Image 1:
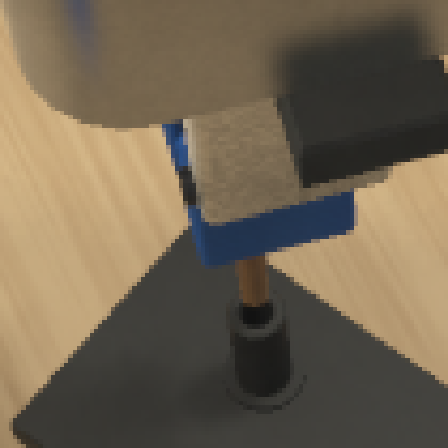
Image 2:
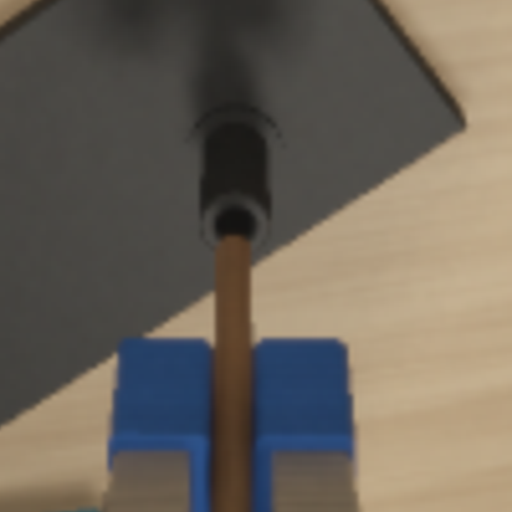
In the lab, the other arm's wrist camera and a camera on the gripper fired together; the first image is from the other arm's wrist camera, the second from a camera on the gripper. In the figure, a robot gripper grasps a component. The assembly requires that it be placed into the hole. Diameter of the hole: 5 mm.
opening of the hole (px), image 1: (256, 311)
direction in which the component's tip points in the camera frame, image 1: [0.01, 0.40, 0.92]
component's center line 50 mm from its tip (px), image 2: (232, 485)
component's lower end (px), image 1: (255, 293)
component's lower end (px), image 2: (233, 250)
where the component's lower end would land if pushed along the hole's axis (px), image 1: (257, 311)
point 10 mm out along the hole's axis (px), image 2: (235, 264)
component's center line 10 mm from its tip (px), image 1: (251, 262)
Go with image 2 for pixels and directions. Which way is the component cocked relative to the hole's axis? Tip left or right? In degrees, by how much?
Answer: 0°
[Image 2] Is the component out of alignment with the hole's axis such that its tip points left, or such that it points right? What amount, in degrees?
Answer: 0°
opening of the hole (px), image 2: (235, 226)
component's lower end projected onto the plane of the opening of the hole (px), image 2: (233, 227)
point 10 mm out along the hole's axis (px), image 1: (252, 281)
